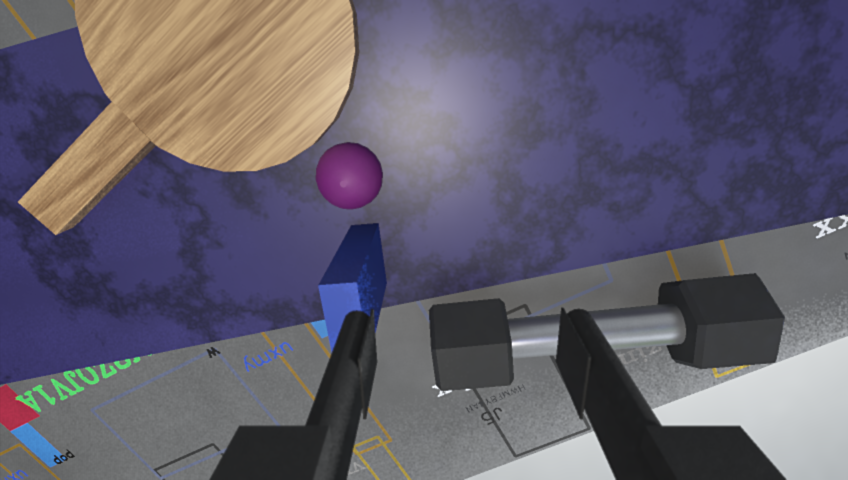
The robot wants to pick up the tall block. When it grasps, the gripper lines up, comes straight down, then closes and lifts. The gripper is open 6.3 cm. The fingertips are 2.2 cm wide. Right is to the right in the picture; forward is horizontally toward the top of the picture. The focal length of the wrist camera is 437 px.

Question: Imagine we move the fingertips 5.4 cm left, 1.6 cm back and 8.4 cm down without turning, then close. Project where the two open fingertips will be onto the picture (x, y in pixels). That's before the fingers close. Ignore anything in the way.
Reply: [297, 272] and [413, 271]

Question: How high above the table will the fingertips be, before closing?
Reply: 4.1 cm

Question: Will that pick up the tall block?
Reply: Yes.

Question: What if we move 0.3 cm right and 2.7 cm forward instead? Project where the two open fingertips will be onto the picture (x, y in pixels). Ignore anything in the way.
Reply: [383, 266] and [578, 264]

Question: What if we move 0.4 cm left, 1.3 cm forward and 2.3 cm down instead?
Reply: [372, 274] and [536, 272]

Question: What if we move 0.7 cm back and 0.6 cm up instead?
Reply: [374, 363] and [560, 362]

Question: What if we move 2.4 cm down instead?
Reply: [383, 302] and [542, 300]
